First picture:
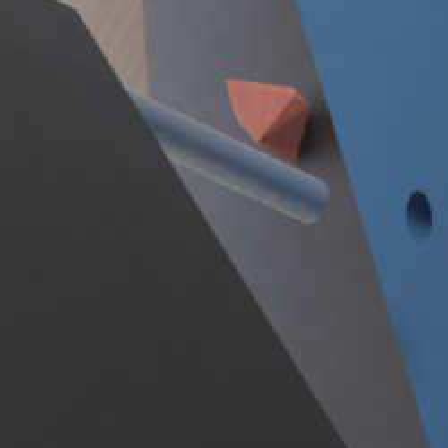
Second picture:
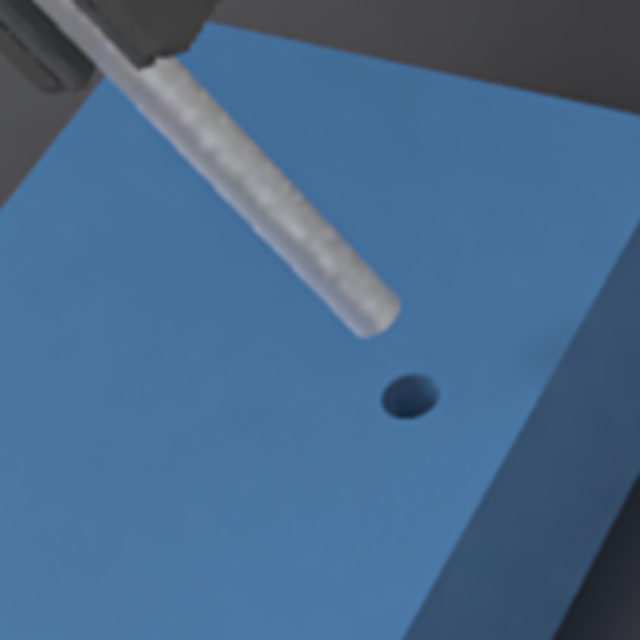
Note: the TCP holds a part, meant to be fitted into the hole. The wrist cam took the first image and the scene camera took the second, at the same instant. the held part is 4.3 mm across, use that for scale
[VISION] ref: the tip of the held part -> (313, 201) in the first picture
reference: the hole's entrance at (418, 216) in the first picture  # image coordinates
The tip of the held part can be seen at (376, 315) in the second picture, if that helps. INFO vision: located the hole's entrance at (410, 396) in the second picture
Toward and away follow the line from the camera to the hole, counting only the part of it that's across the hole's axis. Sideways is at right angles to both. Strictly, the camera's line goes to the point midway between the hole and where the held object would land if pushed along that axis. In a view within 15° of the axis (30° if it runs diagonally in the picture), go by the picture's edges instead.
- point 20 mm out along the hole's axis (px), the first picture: (220, 194)
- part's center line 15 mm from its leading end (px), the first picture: (185, 141)
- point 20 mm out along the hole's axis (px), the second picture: (349, 234)
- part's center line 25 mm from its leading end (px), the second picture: (176, 103)
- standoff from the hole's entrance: 10.7 mm
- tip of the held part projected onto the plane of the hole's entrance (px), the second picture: (407, 398)
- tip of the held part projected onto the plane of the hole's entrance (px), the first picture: (418, 213)

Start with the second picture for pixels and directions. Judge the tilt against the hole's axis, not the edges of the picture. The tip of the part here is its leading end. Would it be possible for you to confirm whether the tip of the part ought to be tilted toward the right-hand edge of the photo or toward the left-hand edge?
It ought to be tilted toward the left-hand edge.

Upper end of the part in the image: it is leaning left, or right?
left

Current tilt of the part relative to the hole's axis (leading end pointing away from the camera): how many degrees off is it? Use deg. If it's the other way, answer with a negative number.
-10

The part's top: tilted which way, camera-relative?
Away from the camera.

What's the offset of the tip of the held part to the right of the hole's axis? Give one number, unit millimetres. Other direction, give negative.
-0.3
